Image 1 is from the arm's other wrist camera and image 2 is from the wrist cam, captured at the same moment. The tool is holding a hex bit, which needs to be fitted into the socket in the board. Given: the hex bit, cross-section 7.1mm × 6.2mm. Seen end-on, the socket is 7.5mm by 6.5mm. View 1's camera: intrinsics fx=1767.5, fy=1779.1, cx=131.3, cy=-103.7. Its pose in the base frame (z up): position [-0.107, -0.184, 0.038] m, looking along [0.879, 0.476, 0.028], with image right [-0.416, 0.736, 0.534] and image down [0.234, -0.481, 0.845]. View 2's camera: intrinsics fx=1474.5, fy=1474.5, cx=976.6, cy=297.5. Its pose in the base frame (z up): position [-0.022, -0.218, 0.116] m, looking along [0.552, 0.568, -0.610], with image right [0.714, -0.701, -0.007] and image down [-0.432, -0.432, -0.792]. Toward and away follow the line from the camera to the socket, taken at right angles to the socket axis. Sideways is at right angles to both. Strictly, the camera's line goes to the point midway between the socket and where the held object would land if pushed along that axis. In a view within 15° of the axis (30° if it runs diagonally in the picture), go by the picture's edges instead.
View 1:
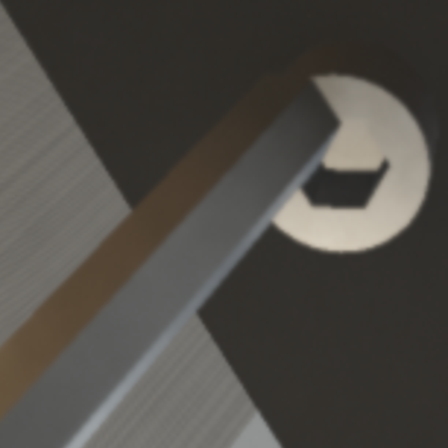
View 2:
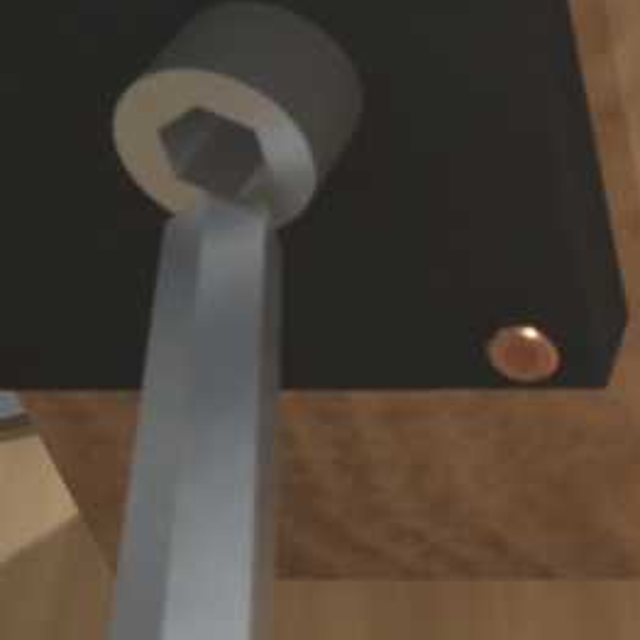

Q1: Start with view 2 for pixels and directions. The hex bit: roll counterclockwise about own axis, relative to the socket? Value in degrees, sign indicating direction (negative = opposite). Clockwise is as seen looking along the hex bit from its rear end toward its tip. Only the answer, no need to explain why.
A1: 1
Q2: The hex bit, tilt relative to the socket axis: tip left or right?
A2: left
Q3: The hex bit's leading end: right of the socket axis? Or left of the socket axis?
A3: right
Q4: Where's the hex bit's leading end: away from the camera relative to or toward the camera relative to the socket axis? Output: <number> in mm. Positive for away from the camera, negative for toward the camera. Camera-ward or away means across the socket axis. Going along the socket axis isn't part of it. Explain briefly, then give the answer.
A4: View 2: tip at [224, 232], socket at [215, 154]
View 1: tip at [296, 114], socket at [336, 164]
Let g be the gap along the axis, d the offset away from view 2's camera, and s the offset to the right in view 2
s ≈ 3.3 mm
In view 2 it looks 4.0 mm out along the axis: 0.66 g + 0.75 d - 0.02 s = 4.0
In view 1 it looks -2.2 mm out along the axis: 0.34 g - 0.93 d + 0.13 s = -2.2
Solving: g = 2.1 mm, d = 3.6 mm
Answer: 3.6
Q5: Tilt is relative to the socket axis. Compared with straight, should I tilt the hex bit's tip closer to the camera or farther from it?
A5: Closer to the camera.
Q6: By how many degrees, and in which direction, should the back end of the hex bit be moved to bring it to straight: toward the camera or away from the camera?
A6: 15°, away from the camera
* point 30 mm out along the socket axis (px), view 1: [269, 345]
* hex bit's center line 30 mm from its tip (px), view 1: [70, 364]
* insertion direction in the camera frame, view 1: [0.23, -0.18, 0.96]
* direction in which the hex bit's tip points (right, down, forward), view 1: [0.49, -0.36, 0.79]
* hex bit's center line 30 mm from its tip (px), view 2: [201, 536]
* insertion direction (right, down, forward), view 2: [0.00, -0.61, 0.79]
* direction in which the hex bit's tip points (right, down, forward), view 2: [-0.35, -0.55, 0.76]
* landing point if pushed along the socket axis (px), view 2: [237, 214]
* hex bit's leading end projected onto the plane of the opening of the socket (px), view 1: [301, 105]
